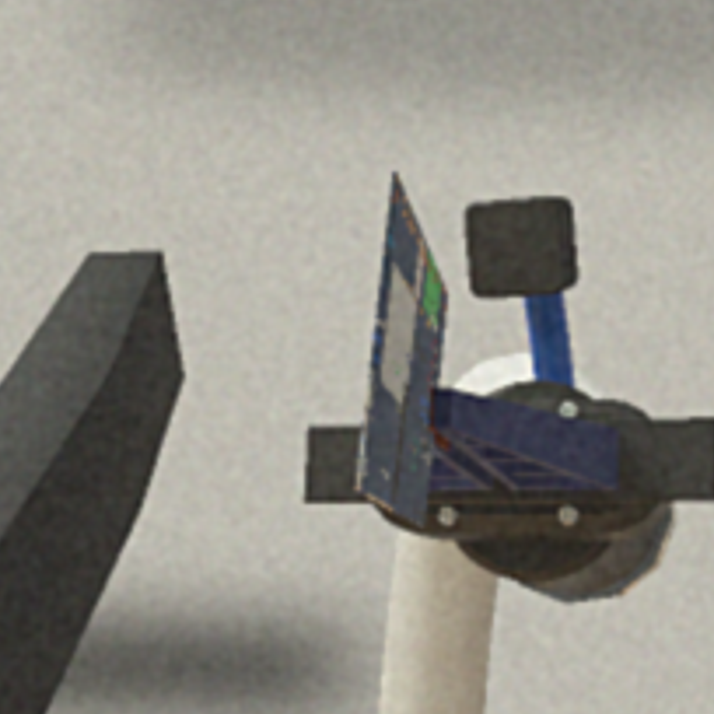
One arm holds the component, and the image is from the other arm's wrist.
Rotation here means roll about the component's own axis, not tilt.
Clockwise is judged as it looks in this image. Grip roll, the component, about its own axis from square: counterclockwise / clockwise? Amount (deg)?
Clockwise, 5°
